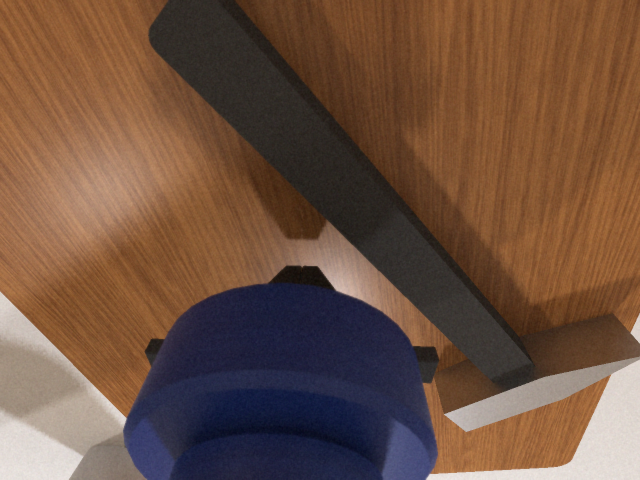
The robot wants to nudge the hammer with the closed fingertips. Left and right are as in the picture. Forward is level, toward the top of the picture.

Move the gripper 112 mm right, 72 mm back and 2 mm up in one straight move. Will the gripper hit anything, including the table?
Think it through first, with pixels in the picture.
Path of the gripper's tip: (302, 269) to (510, 376)
Height above the table: 10 mm to 12 mm
After 72 mm, a finger hits the hammer at (452, 342).
Answer: Yes.

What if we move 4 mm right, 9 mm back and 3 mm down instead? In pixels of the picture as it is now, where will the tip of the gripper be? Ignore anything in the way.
(312, 280)

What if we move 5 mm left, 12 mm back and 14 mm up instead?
(289, 313)

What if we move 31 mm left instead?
(232, 268)
